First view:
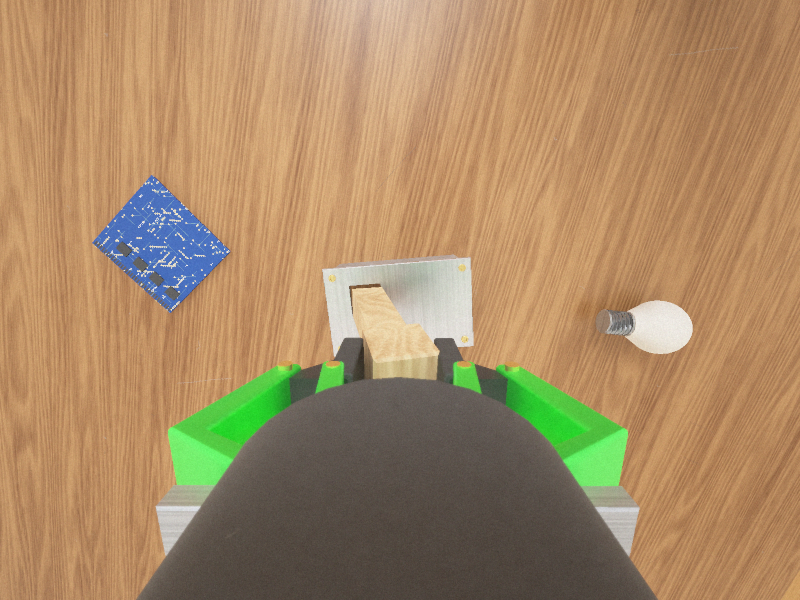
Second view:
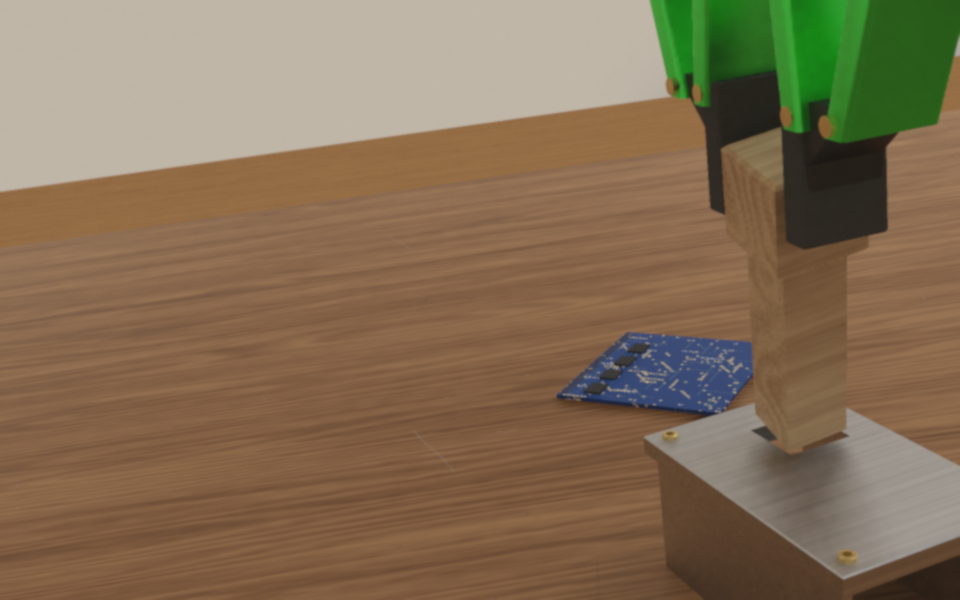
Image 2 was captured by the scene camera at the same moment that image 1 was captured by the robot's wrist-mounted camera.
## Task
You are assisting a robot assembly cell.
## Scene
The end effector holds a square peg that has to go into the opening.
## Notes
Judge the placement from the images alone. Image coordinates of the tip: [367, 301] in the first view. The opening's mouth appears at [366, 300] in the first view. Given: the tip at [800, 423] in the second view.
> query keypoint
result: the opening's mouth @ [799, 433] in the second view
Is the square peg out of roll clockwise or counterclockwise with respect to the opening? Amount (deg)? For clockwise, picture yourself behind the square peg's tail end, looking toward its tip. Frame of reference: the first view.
Clockwise, 5°
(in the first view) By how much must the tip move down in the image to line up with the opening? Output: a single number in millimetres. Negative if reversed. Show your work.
Tip at [367, 301], opening at [366, 300]
Gap along the axis ≈ 3.2 mm
Pushed straight in, it lands at [367, 300]
Its miss has a component of 0.2 px down in the image
Scale that way ≈ 1.62 px/mm
Offset = 0.2 / 1.62 = 0.1 mm
Answer: -0.1
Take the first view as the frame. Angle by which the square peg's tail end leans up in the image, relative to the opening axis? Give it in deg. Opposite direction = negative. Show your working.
Tip at [367, 301]
50 mm back along its center line: [385, 340]
If it were straight, that would be at [356, 328]
The difference has a component of 14.4 px down in the image
At about 2.11 px/mm, that's 14.4 / 2.11 = 6.8 mm
Its tail end leans asin(6.8 / 50) = 8° that way, so its tip points up in the image
Answer: -8
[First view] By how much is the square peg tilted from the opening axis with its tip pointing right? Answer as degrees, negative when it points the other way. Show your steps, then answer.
Tip at [367, 301]
50 mm back along its center line: [385, 340]
If it were straight, that would be at [356, 328]
The difference has a component of 28.5 px right
At about 2.23 px/mm, that's 28.5 / 2.23 = 12.8 mm
Its tail end leans asin(12.8 / 50) = 15° that way, so its tip points left
Answer: -15
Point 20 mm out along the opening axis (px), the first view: [362, 308]
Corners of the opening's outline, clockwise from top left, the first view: [348, 285], [380, 283], [383, 313], [352, 316]
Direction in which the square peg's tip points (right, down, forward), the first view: [-0.26, -0.35, 0.90]
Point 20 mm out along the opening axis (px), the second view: [796, 365]
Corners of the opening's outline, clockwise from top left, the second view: [750, 430], [807, 412], [850, 436], [791, 455]
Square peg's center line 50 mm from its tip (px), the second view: [796, 273]
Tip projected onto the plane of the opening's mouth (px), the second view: [800, 434]
